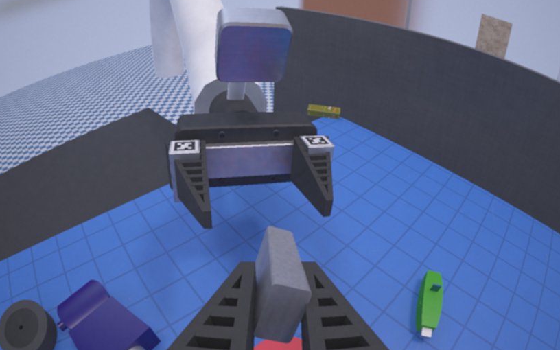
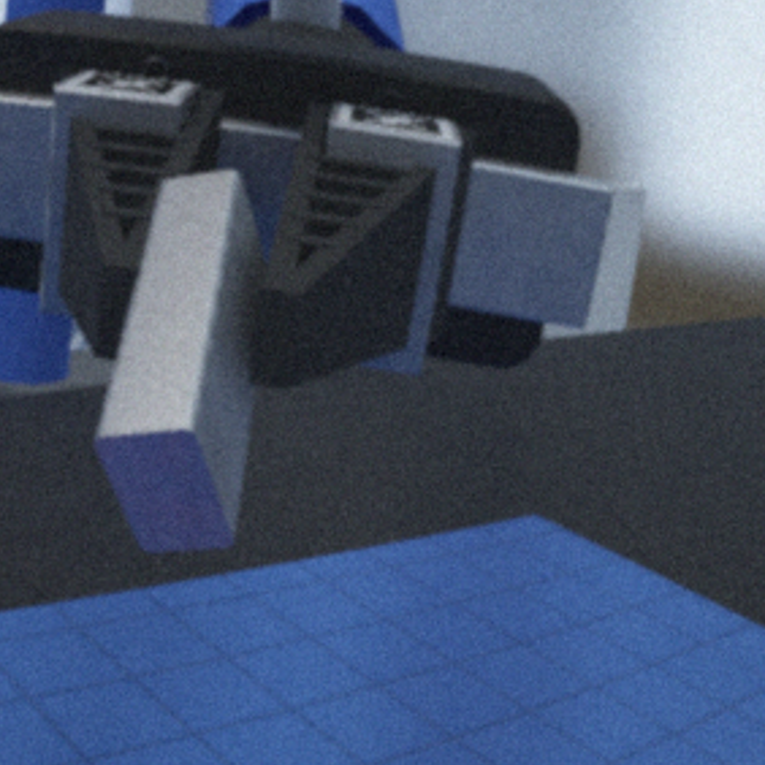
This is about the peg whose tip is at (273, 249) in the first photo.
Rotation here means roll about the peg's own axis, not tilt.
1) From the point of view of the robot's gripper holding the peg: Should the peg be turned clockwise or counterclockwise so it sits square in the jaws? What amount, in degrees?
18° counterclockwise
